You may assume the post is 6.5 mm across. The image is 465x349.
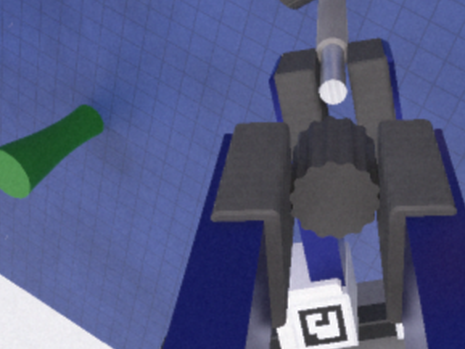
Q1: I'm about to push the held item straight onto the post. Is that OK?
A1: Yes. It's lined up and straight, so push it straight on.

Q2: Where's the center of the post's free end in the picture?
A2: [333, 92]

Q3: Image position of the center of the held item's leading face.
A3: [334, 152]

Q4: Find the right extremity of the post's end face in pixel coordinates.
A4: [346, 91]

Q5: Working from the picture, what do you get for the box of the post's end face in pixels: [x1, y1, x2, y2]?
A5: [319, 79, 346, 104]

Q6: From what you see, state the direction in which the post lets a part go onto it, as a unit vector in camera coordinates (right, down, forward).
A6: [-0.05, -0.43, 0.90]

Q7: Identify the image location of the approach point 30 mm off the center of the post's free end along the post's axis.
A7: [333, 155]

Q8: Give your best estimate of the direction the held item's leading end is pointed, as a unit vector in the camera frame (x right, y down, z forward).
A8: [-0.05, -0.43, 0.90]

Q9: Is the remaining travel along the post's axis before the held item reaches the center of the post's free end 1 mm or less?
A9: No

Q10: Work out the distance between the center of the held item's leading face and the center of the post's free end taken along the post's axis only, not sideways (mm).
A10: 28.9 mm

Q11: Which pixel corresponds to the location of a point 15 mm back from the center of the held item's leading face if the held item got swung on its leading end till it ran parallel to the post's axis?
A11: [335, 194]

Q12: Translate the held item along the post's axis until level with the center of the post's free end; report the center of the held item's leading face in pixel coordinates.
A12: [333, 92]

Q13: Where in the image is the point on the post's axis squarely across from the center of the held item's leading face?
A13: [333, 152]
